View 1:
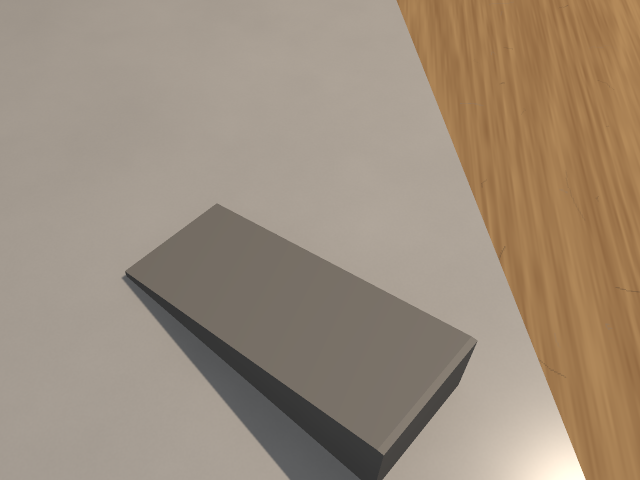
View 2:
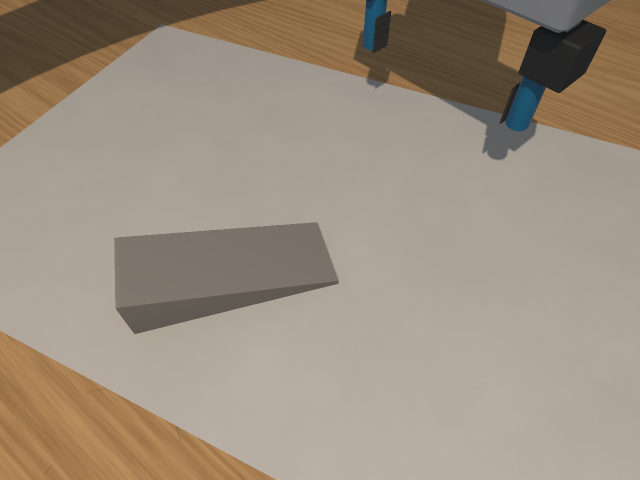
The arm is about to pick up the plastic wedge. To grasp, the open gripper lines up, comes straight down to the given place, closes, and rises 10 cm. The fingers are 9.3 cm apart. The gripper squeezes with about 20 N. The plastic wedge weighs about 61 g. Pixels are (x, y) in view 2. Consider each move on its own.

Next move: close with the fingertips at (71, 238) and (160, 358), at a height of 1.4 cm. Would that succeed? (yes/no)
no

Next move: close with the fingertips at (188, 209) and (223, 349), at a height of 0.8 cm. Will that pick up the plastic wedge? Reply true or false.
true

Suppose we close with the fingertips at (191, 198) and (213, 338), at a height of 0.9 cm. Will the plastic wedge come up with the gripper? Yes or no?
Yes

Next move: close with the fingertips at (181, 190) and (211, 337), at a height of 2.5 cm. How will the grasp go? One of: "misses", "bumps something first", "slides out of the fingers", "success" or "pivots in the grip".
misses

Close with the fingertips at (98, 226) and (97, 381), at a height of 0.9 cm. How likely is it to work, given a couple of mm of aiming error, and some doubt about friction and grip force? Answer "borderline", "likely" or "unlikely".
unlikely

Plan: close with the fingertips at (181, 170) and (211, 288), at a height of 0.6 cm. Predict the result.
A finger hits the plastic wedge on the way in.

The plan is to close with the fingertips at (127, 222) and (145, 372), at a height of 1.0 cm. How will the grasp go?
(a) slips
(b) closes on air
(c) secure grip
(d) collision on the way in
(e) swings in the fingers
c

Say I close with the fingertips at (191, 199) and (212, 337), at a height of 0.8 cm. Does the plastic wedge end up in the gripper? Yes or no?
Yes

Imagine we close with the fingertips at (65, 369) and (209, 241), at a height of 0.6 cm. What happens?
A finger hits the plastic wedge on the way in.

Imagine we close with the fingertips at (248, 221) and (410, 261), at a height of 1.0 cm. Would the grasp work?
No
